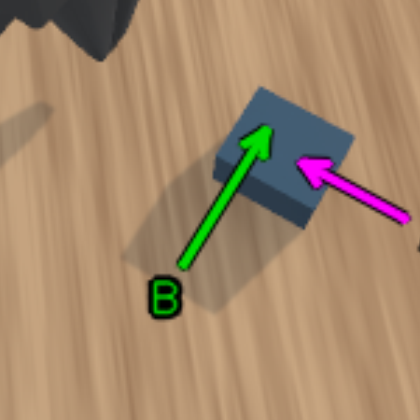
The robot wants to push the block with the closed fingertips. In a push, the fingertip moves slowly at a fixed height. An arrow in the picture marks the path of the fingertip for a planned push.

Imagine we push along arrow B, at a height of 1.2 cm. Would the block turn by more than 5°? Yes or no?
Yes

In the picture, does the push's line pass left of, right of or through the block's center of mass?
Left of it

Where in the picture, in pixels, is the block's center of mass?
(281, 158)

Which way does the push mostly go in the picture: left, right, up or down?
up
